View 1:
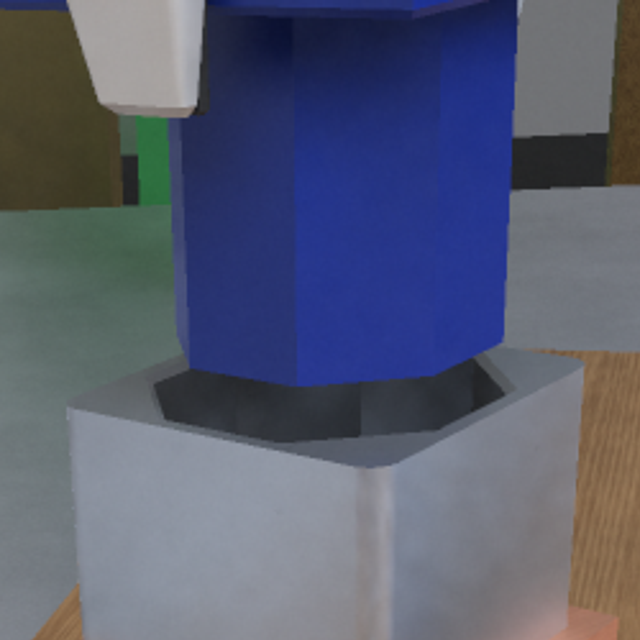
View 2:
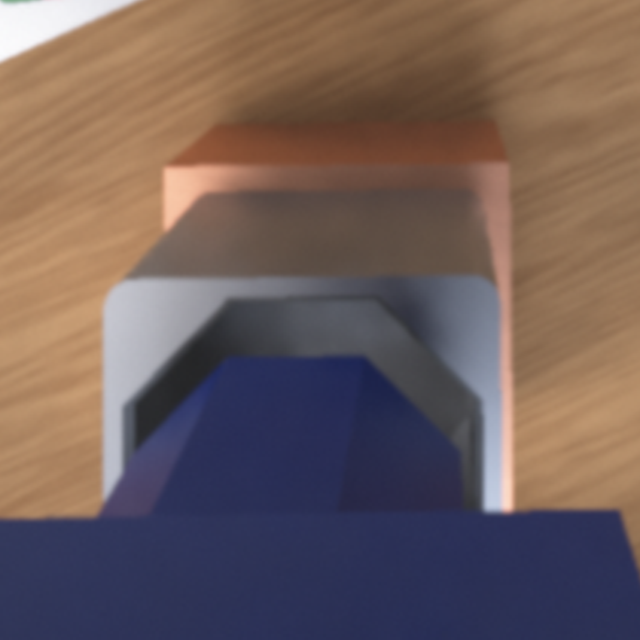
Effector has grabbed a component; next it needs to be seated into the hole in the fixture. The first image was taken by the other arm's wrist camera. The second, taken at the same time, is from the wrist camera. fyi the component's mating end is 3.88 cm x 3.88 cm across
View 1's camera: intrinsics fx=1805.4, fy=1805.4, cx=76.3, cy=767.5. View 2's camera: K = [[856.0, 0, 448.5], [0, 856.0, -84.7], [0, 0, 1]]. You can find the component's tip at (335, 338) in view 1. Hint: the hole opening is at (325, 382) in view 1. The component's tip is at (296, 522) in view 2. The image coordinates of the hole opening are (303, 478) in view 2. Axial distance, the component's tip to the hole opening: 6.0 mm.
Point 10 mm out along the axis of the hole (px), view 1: (325, 305)
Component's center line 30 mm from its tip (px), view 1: (335, 88)
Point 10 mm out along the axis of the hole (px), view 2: (290, 534)
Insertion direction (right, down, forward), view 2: [-0.01, 0.02, 1.00]
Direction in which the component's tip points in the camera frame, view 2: [-0.01, 0.02, 1.00]
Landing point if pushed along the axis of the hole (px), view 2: (304, 489)
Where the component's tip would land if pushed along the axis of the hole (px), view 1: (335, 384)
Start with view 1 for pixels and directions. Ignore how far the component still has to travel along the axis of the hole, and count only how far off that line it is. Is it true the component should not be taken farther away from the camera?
No
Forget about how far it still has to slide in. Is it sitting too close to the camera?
Yes
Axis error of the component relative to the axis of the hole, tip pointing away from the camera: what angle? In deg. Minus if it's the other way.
0
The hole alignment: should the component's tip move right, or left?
Left
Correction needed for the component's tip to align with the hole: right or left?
Left
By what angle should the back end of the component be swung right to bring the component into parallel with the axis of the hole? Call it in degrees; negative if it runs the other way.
0
